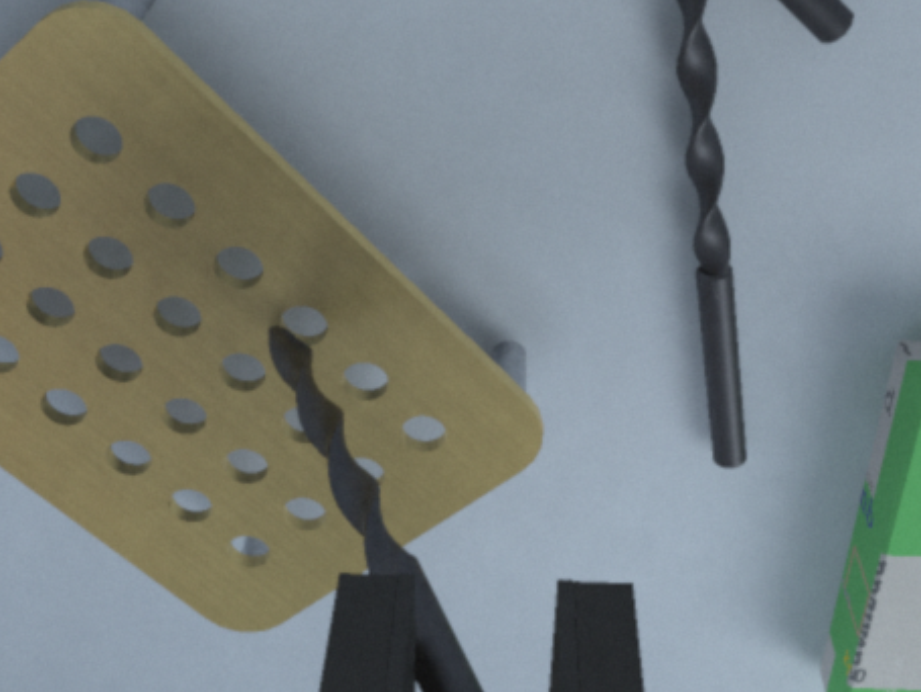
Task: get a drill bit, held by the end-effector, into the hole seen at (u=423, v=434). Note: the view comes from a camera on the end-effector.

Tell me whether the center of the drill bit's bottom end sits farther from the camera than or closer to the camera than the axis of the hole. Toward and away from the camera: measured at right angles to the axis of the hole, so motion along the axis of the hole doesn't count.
closer
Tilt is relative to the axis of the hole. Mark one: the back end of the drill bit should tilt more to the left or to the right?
left
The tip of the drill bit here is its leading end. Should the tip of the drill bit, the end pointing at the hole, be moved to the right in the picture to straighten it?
Yes
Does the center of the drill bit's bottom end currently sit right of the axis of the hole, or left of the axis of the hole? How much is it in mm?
left, 20 mm
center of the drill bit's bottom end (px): (283, 337)
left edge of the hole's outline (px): (400, 430)
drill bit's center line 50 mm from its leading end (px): (426, 636)
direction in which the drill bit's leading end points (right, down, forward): [-0.39, -0.52, 0.76]
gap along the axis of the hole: 1 mm
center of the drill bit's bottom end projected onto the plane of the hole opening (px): (284, 332)
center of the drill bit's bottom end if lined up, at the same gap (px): (422, 438)
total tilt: 24°
